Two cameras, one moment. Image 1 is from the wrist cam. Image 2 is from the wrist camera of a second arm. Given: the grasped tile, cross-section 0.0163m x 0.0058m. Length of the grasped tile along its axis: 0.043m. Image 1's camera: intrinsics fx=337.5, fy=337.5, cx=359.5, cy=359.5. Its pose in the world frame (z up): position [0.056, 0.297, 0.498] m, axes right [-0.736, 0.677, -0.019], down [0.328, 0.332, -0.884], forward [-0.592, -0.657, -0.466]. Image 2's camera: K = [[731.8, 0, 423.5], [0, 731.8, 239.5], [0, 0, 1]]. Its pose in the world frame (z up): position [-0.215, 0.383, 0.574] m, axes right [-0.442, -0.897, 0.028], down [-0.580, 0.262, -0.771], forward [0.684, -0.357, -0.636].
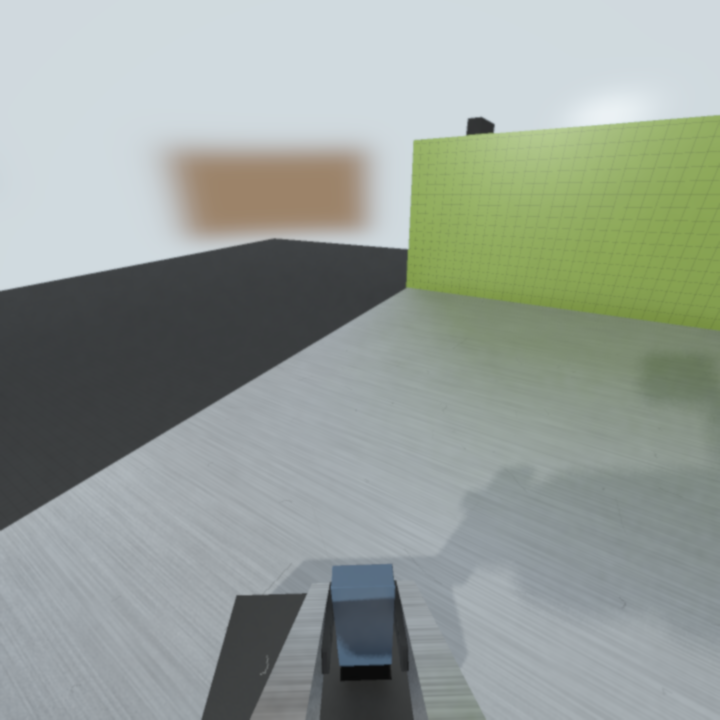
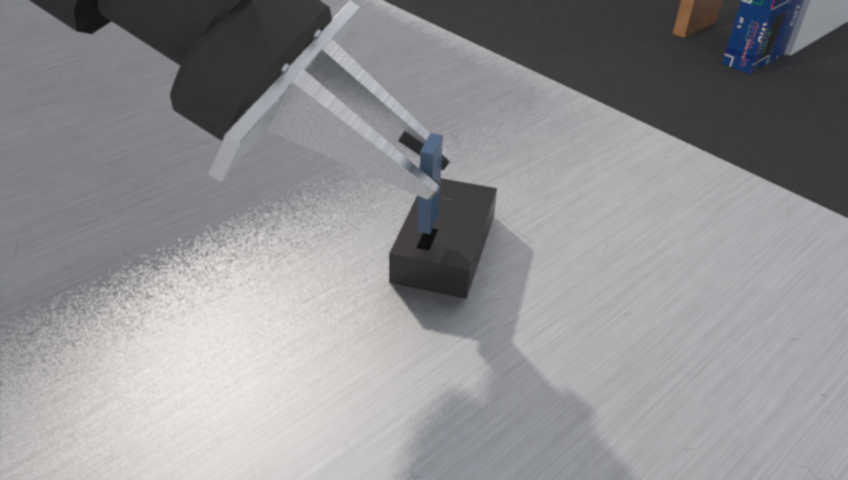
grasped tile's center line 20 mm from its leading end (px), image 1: (364, 620)
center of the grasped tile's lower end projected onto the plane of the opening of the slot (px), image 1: (365, 667)
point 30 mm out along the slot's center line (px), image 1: (364, 620)
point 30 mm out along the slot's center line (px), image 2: (429, 186)
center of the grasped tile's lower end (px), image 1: (365, 653)
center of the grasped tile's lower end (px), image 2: (428, 222)
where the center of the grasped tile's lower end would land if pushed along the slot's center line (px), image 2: (427, 238)
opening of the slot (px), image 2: (427, 238)
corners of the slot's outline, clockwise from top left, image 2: (425, 226), (438, 229), (429, 251), (415, 248)
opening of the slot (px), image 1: (365, 667)
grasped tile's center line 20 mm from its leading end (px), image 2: (429, 187)
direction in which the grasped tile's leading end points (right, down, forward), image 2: [-0.03, 0.77, 0.63]
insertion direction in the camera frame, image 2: [-0.03, 0.77, 0.64]
